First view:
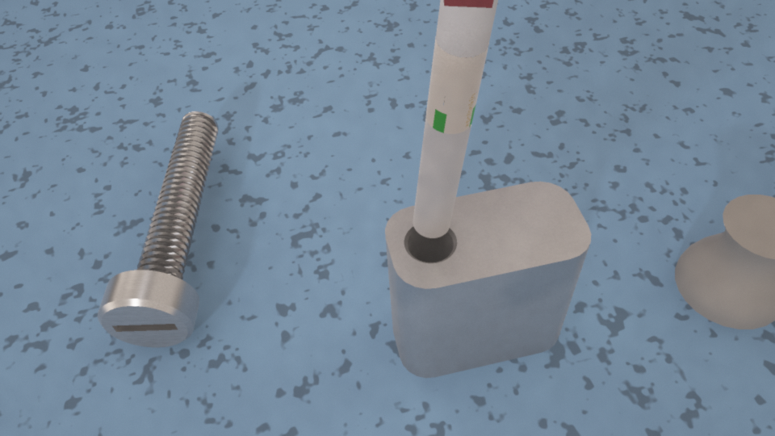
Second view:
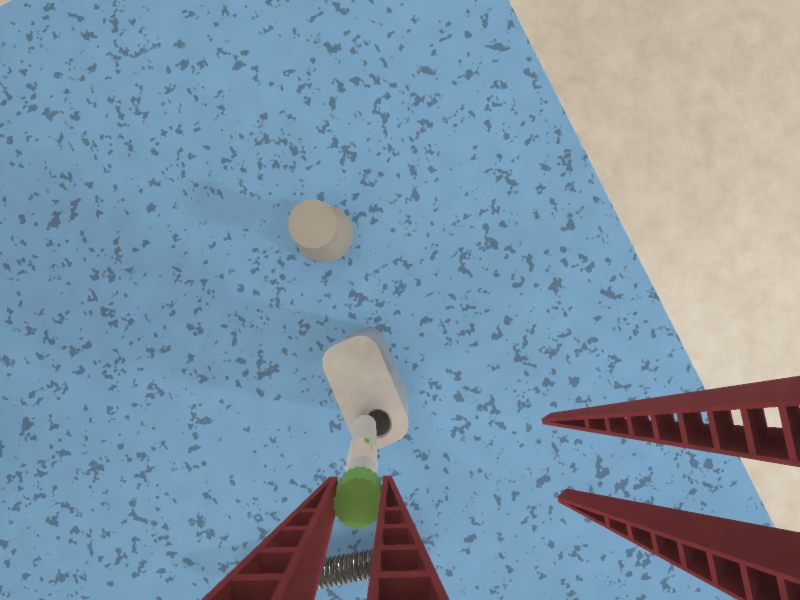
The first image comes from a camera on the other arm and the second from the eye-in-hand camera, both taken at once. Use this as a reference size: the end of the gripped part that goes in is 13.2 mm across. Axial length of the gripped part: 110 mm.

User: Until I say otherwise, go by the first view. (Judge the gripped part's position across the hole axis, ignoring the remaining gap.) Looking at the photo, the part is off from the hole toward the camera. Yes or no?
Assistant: No

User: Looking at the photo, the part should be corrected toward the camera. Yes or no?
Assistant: Yes

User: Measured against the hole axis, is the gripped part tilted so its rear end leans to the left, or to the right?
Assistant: right

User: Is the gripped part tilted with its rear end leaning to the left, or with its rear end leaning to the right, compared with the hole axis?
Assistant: right

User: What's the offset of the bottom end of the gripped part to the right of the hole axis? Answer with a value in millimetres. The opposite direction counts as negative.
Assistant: 0.2

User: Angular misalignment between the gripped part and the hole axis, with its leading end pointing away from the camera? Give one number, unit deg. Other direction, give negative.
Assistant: 5

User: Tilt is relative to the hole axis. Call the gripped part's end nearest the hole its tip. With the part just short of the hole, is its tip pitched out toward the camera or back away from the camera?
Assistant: Back away from the camera
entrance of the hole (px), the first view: [430, 241]
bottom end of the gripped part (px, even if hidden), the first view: [431, 224]
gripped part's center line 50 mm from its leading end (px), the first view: [447, 127]
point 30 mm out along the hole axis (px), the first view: [431, 183]
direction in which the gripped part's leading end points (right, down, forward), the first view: [-0.04, 0.57, 0.82]
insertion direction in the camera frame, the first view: [0.05, 0.64, 0.77]
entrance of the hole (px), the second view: [377, 423]
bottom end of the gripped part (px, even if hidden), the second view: [365, 425]
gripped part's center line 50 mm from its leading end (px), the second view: [363, 449]
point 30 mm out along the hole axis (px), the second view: [373, 442]
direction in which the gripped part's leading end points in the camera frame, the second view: [-0.07, 0.09, 0.99]
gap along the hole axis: 0.9 mm
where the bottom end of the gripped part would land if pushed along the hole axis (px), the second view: [365, 424]
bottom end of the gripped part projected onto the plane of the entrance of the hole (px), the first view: [431, 225]

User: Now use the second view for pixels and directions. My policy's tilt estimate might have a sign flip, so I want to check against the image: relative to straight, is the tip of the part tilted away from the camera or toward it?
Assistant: The tip is tilted away from the camera.

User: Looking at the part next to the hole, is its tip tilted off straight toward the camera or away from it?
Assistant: Its tip is tilted off away from the camera.
